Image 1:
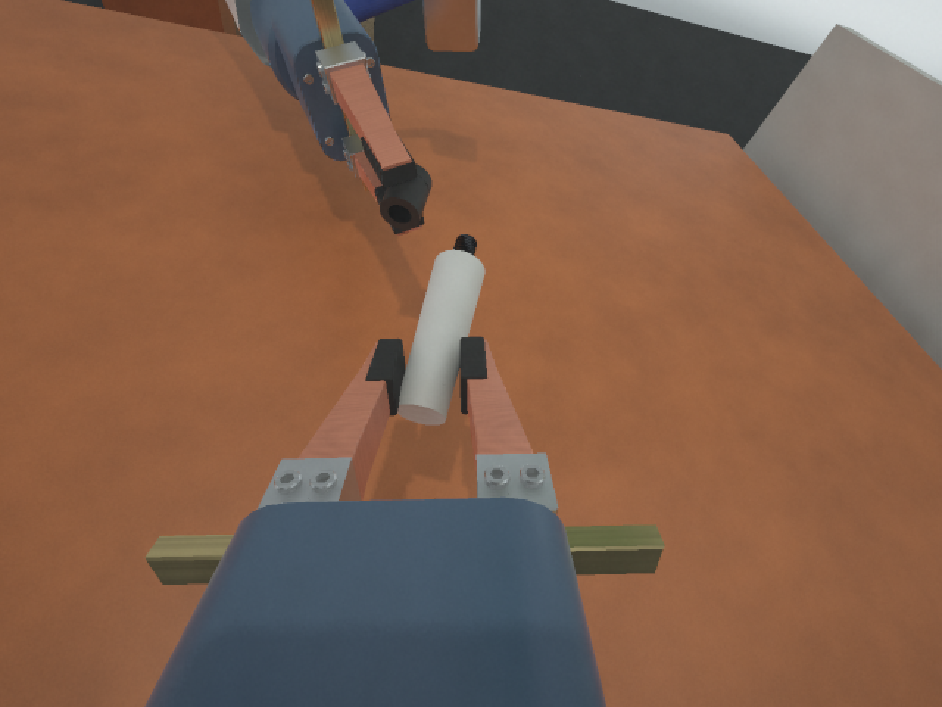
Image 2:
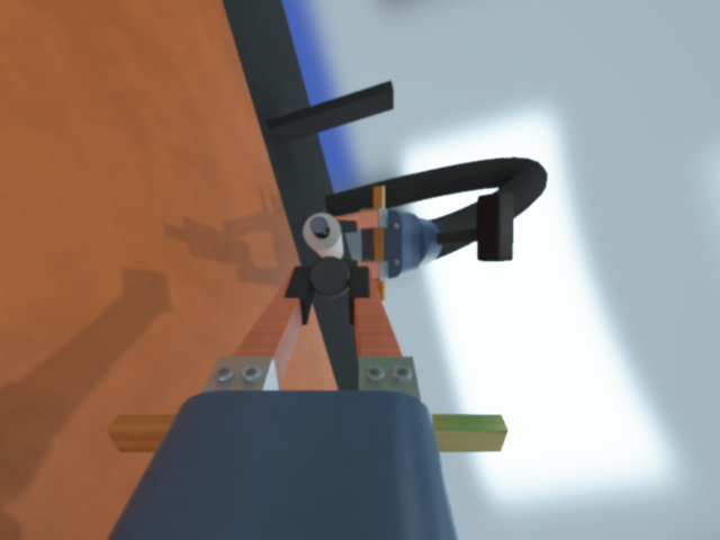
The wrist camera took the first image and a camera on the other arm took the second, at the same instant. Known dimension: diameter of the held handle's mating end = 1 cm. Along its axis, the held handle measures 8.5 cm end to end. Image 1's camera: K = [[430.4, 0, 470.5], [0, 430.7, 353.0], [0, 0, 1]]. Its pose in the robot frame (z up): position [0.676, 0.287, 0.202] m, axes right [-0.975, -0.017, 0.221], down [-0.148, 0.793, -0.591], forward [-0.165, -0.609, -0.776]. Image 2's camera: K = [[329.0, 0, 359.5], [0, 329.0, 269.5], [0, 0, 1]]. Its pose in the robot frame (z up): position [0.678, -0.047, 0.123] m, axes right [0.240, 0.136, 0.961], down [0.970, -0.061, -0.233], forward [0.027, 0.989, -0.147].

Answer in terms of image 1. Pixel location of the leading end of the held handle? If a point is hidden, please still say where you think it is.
[466, 241]
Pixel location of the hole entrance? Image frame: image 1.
[399, 214]
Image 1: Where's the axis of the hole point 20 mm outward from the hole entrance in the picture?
[386, 247]
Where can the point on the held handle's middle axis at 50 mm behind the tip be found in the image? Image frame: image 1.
[442, 333]
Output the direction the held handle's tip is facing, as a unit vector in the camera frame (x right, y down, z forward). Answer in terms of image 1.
[0.19, -0.86, 0.48]
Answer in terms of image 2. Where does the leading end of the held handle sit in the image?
[318, 224]
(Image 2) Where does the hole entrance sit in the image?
[333, 280]
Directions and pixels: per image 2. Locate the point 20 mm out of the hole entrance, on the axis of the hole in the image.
[336, 283]
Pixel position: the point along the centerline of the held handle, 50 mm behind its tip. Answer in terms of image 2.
[327, 242]
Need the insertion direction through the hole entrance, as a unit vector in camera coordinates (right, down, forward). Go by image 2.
[0.00, -0.11, -0.99]
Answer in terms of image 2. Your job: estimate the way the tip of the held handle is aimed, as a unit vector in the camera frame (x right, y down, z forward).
[0.00, -0.11, -0.99]
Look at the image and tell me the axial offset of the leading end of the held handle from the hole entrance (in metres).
0.0028 m
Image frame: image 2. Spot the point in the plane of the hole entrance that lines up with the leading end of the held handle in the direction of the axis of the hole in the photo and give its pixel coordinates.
[317, 223]
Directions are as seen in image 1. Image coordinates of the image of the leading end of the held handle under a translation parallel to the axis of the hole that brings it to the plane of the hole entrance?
[467, 237]
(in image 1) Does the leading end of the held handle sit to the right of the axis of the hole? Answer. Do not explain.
Yes
